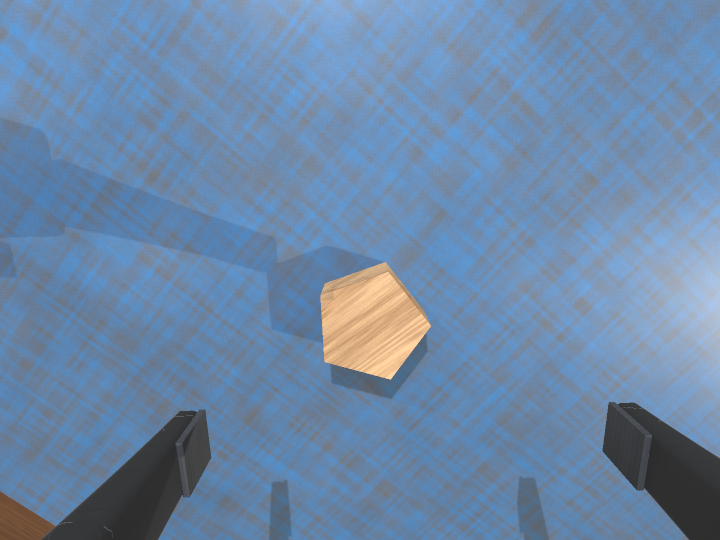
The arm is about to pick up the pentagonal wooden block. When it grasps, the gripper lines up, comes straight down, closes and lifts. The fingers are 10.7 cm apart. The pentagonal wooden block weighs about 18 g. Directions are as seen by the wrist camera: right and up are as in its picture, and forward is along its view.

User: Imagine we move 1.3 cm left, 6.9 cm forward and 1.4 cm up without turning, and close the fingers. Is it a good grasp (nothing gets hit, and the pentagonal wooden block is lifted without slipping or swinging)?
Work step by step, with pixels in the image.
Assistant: Open fingertips: (238, 338) and (478, 333)
Their height above the table: 1.0 cm
Way in: clear.
The fingers overlap it by 0.9 cm from their tips.
Width at the pads: 4.3 cm
Once gripped, the pads press on it about 20° from head-on.
Weight: about 18 g
Center of mass: (370, 319), 0.7 cm horizontally from the middle of where it's gripped
The pads can hold that.
Answer: Yes.

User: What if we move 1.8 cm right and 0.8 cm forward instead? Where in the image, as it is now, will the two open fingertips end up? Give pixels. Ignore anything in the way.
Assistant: (282, 421) and (651, 415)

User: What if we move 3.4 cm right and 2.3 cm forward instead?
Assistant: (339, 405) and (666, 399)

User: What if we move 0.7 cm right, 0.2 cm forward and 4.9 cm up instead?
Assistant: (237, 253) and (627, 244)

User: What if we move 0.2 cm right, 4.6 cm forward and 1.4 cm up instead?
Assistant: (258, 347) and (535, 342)
